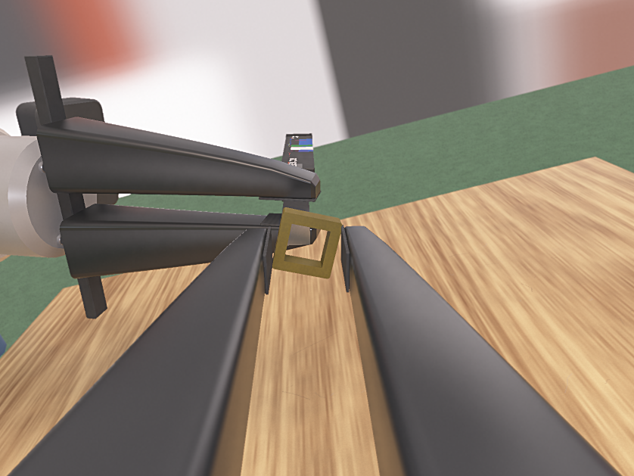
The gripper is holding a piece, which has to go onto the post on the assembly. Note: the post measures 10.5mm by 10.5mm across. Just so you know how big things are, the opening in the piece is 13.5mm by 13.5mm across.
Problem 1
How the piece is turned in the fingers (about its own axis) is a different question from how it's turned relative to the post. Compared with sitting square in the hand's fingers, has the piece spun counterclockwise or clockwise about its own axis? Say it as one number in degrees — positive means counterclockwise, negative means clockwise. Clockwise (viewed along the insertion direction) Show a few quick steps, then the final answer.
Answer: Across its leading end, its midline runs from [277, 234] to [334, 245]
Square in the fingers, that would run from [277, 241] to [334, 238]
So it's rolled about 14° clockwise
=> -14
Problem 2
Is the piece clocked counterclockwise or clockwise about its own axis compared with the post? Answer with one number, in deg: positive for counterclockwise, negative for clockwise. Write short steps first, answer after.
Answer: Across its leading end, its midline runs from [277, 234] to [334, 245]
Matched to the post, that would run from [277, 241] to [334, 238]
So it's rolled about 14° clockwise
=> -14
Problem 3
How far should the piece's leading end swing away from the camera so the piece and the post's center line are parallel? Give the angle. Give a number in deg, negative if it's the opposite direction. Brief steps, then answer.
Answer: If it were straight, the piece would be seen about 23° from end-on
It's seen about 17° from end-on
Its rear end leans 23 - 17 = 6° closer to the camera, so its leading end points farther from the camera
=> -6
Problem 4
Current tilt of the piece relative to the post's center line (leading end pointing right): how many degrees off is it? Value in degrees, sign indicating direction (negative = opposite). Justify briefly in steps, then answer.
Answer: Leading end at [306, 239]
10 mm back along its center line: [307, 248]
If it were straight, that would be at [306, 251]
The difference has a component of 1.2 px right
At about 2.95 px/mm, that's 1.2 / 2.95 = 0.4 mm
Its rear end leans asin(0.4 / 10) = 2° that way, so its leading end points left
=> -2
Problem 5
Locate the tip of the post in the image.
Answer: [295, 232]
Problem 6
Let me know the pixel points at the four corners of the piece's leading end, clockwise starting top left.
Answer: [283, 206], [340, 218], [327, 271], [272, 261]
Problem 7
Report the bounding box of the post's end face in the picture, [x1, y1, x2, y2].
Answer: [281, 218, 310, 245]
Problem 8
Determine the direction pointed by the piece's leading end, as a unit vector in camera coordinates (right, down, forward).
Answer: [-0.08, -0.28, 0.96]
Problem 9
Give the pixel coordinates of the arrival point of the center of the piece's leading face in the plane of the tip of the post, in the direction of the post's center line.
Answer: [306, 232]
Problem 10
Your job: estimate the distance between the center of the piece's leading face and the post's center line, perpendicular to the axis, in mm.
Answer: 3.8
